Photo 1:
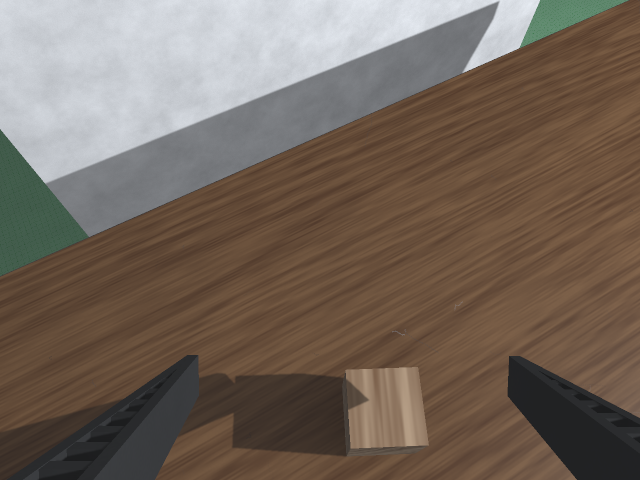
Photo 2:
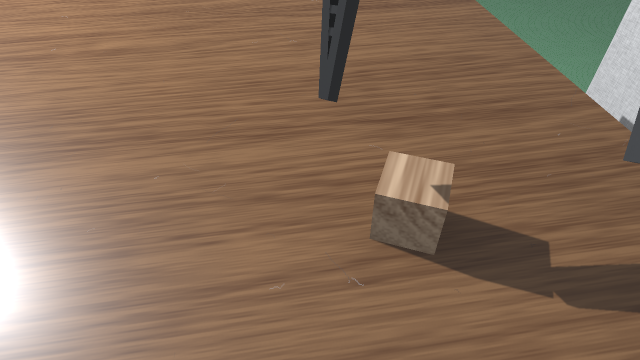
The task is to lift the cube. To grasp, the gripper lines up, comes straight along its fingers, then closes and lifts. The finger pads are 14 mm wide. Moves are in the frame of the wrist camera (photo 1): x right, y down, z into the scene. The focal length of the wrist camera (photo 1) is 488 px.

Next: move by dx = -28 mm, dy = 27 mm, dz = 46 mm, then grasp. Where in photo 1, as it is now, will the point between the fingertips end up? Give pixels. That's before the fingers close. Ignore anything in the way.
(280, 409)

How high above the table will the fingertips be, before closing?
9 mm

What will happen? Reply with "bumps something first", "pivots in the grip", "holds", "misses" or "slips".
bumps something first
